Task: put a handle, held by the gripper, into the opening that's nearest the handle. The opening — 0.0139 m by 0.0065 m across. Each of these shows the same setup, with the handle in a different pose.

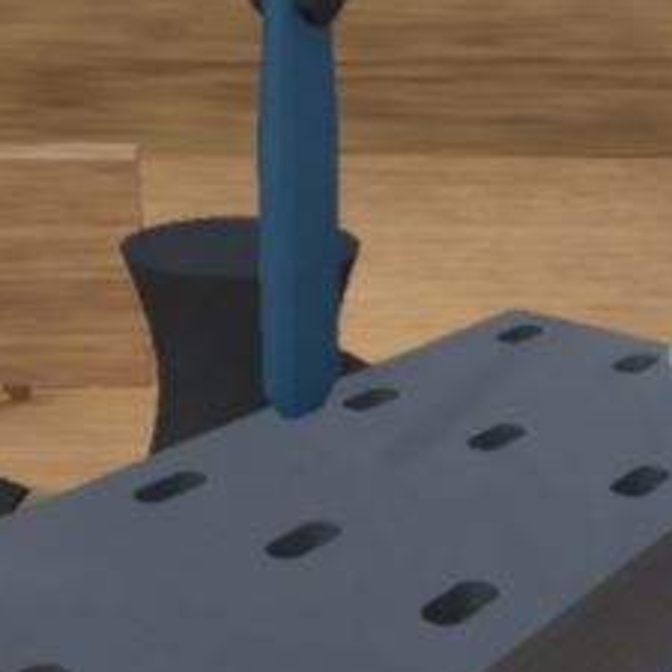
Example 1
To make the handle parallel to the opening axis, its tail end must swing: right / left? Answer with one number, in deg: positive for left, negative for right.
0

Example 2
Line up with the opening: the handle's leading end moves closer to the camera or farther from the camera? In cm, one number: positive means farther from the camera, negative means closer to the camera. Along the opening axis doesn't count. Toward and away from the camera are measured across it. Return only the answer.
0.00

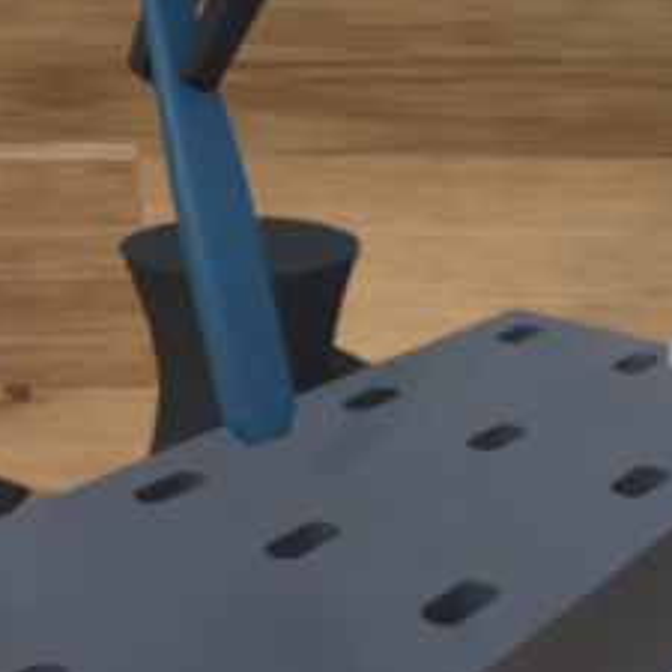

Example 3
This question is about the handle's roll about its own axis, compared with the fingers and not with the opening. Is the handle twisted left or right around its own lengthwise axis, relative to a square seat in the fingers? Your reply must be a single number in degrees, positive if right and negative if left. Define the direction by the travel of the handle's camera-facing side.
-4

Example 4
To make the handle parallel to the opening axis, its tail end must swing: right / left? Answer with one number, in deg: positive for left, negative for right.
-11

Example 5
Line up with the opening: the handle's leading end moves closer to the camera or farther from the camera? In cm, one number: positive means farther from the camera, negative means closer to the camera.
-0.56
